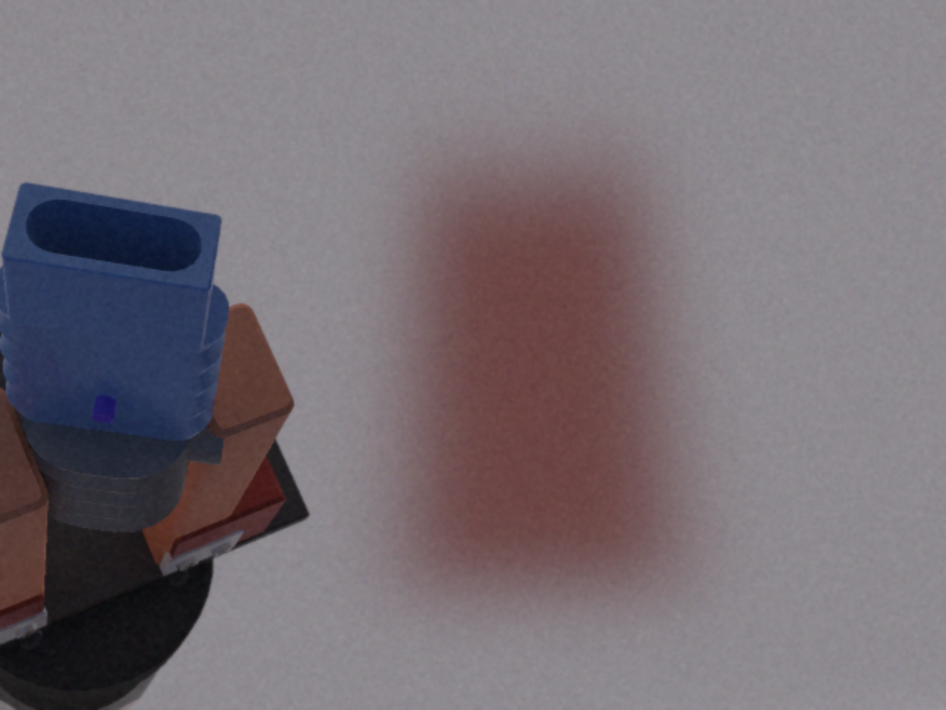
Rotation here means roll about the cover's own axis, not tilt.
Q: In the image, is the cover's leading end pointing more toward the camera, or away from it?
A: toward
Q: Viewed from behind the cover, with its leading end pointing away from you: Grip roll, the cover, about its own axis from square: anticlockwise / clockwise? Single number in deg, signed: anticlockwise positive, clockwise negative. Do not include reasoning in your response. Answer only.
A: 31
